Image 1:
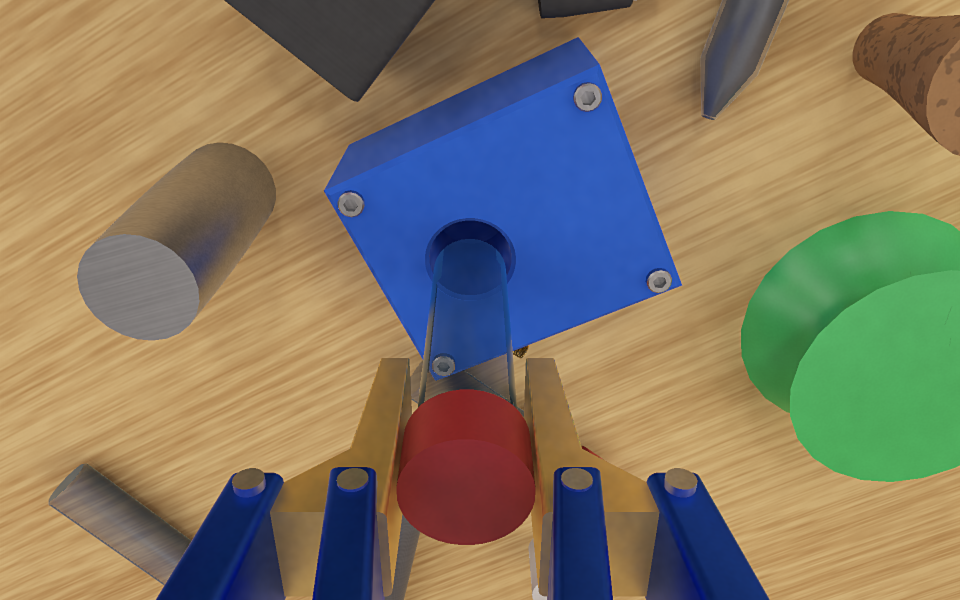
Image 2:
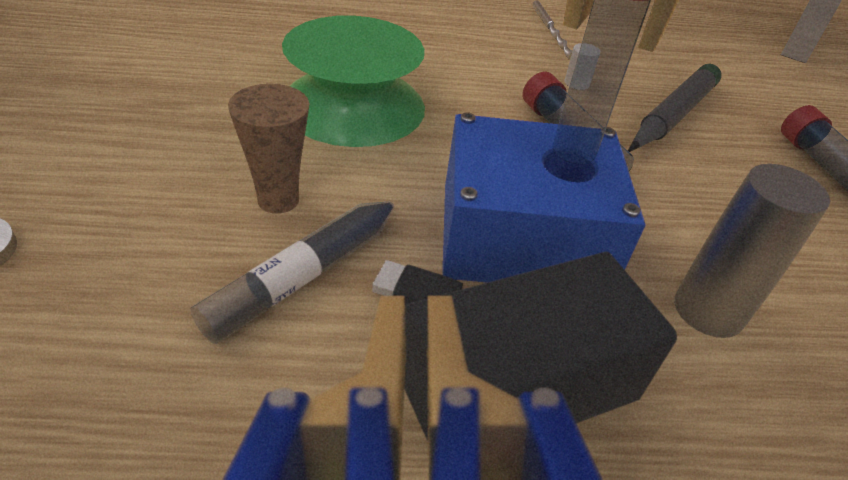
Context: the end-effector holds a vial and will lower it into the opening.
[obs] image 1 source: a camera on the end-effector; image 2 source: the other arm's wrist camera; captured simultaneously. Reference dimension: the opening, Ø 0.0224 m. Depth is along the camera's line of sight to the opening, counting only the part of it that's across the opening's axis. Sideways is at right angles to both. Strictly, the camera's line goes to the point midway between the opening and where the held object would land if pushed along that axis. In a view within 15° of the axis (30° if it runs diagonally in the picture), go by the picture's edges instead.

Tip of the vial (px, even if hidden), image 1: (469, 270)
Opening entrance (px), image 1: (470, 260)
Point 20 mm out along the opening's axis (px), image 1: (469, 295)
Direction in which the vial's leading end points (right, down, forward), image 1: [0.00, -0.46, 0.89]
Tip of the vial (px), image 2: (573, 151)
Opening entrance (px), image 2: (569, 164)
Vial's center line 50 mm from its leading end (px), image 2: (609, 40)
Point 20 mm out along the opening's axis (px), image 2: (582, 125)
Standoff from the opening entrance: 7 mm
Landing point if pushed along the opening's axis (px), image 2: (569, 164)
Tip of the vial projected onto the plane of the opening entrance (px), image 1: (470, 259)
